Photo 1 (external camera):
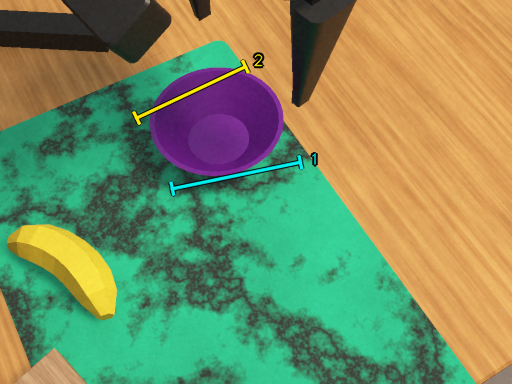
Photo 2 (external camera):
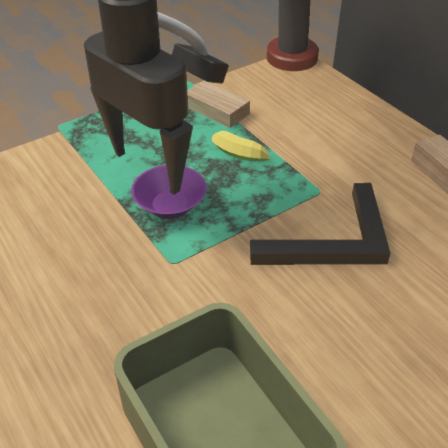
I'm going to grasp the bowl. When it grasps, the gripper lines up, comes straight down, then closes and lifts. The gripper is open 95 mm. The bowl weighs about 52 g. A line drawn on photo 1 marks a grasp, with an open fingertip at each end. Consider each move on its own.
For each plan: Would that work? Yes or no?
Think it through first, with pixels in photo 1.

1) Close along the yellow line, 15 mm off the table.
Open fingertips: (136, 118) and (245, 66)
Way in: clear.
The fingers overlap it by 14 mm from their tips.
They only catch its edge, so the first finger pushes it aside.
Answer: No

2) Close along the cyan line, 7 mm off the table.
Open fingertips: (172, 188) and (300, 162)
Way in: clear.
The fingers overlap it by 22 mm from their tips.
They only catch its edge, so the first finger pushes it aside.
Answer: No
